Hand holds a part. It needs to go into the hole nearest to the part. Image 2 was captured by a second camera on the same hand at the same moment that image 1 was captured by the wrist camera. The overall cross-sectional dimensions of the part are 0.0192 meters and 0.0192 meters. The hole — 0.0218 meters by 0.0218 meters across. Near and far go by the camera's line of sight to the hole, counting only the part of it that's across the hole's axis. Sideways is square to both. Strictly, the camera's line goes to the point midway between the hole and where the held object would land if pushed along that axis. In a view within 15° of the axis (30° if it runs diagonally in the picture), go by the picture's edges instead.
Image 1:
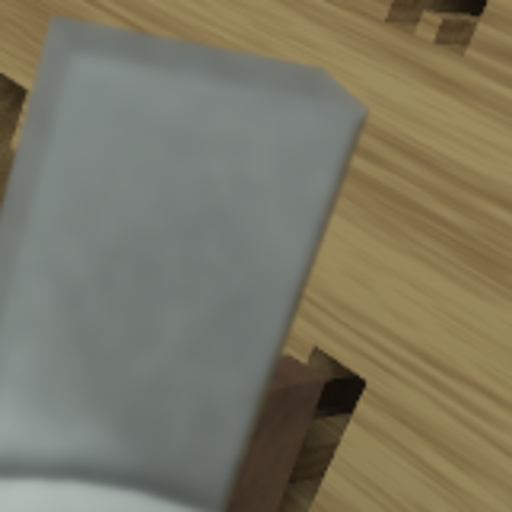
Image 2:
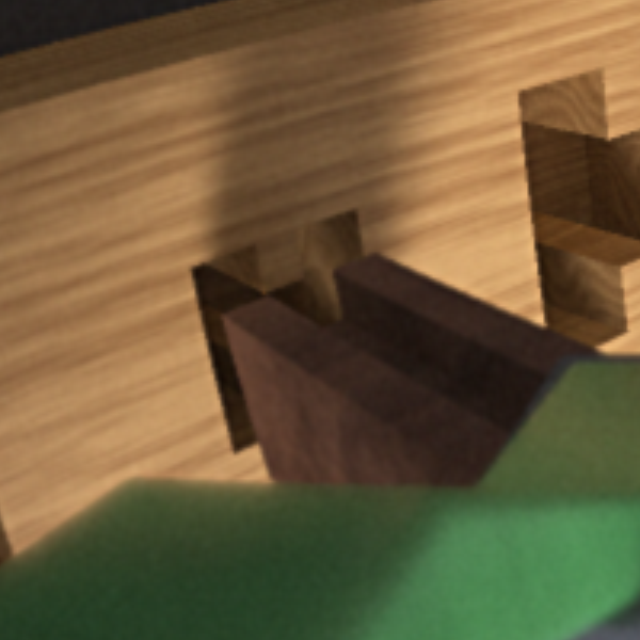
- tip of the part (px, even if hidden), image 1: (239, 407)
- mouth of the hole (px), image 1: (266, 408)
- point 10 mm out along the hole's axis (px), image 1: (211, 417)
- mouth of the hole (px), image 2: (293, 330)
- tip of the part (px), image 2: (319, 364)
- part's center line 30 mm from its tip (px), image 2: (460, 450)
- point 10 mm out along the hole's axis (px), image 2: (337, 352)
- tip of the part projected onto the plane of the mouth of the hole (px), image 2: (288, 348)
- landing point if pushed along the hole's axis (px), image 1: (278, 401)
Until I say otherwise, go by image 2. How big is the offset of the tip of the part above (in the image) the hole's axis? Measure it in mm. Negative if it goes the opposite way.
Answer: -2.1
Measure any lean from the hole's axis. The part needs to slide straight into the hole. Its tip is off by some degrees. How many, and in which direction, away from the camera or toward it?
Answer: 4 degrees, away from the camera.
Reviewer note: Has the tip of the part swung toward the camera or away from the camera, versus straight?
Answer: The tip has swung 4° away from the camera.
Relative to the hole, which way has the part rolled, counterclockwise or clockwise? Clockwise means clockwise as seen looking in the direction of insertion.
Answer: counterclockwise
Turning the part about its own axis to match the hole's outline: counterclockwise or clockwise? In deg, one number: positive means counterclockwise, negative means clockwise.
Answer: -3
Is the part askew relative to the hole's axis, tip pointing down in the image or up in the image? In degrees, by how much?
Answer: up, 2°
